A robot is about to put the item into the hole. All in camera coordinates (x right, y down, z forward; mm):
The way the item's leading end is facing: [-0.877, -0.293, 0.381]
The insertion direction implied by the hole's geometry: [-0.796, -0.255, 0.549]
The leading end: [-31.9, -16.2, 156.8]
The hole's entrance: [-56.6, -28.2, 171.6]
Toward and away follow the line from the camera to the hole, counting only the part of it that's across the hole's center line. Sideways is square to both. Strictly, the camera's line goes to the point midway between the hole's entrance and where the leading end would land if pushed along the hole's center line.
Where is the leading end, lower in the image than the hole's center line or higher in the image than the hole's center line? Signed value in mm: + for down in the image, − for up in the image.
4.0

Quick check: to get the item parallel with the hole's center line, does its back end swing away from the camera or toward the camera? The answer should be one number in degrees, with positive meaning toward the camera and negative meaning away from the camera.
11

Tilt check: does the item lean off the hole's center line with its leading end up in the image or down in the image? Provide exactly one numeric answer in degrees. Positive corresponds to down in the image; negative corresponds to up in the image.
-1

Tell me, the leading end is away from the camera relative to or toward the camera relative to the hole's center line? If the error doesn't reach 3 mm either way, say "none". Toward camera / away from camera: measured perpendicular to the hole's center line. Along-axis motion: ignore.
none
